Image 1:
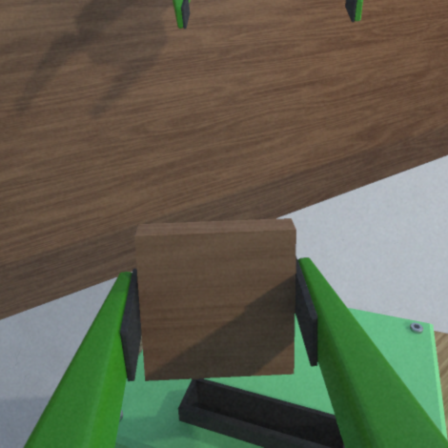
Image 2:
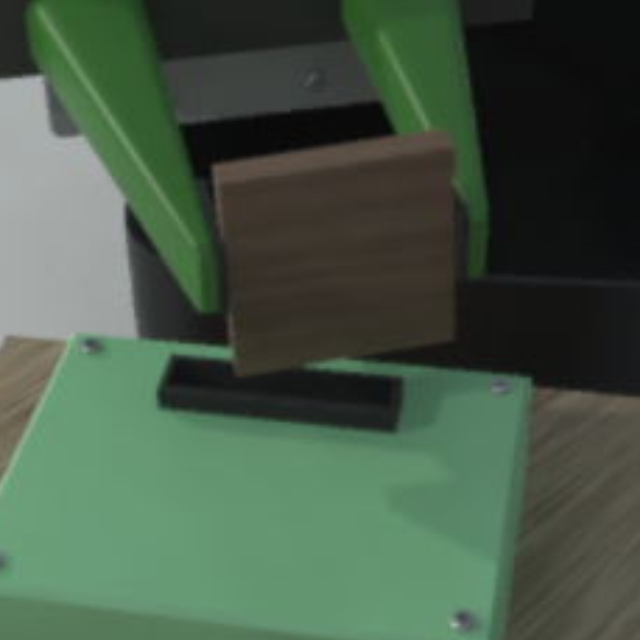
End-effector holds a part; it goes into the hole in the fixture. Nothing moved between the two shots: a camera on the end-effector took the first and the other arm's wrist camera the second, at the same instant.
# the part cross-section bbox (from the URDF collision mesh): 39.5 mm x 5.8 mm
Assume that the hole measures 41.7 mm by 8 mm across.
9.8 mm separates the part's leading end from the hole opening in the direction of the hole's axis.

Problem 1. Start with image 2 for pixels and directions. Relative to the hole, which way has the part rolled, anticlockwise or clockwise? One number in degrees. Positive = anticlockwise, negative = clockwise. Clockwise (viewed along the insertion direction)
22.3
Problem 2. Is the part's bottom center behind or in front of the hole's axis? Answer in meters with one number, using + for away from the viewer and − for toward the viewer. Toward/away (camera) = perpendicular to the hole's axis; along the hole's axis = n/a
-0.0031
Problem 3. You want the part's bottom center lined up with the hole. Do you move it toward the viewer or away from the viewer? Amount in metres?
Away, 0.0031 m
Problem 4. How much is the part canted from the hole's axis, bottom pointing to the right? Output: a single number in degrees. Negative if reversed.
1.1
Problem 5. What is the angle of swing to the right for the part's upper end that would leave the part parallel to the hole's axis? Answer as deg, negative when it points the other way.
1.1
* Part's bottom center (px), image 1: (219, 369)
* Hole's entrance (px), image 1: (262, 412)
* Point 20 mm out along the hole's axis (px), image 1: (260, 351)
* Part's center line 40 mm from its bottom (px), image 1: (215, 235)
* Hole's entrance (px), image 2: (280, 382)
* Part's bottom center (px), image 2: (342, 348)
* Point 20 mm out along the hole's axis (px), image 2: (275, 295)
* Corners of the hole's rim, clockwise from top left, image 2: (176, 357), (395, 379), (388, 407), (166, 384)
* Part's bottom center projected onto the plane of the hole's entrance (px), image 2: (343, 390)
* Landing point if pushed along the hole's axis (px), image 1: (221, 398)
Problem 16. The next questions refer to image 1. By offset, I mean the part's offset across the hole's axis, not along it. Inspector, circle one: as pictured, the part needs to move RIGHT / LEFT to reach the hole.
Right
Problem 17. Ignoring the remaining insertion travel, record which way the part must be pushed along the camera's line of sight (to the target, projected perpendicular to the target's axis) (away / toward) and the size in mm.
Toward, 4.5 mm
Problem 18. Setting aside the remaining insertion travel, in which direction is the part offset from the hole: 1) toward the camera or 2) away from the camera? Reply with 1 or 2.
2
